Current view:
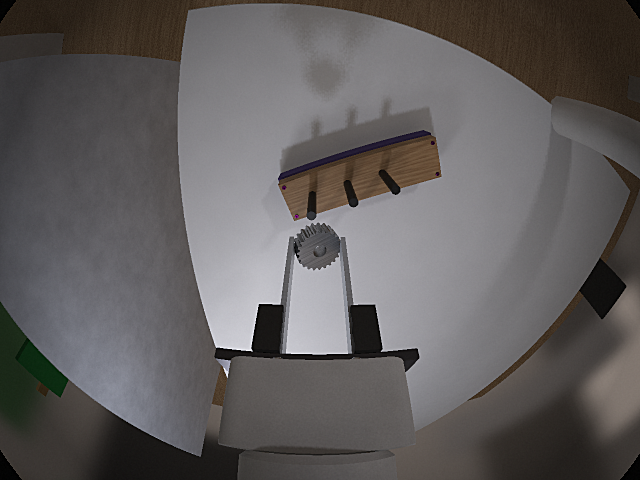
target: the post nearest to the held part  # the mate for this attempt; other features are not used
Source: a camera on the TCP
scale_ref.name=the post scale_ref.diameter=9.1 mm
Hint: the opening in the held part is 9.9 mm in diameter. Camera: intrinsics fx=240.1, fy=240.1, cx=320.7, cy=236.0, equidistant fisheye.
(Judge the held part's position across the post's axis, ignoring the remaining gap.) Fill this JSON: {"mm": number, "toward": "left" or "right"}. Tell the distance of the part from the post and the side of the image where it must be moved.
{"mm": 3.6, "toward": "left"}
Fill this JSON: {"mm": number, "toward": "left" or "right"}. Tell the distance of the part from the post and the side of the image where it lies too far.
{"mm": 3.6, "toward": "right"}
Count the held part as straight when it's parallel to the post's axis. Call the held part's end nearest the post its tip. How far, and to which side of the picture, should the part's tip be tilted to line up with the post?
17° to the right
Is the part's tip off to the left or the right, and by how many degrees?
The left, 17°
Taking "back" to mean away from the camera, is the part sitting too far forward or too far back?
too far forward
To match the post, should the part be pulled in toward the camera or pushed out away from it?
Pushed out
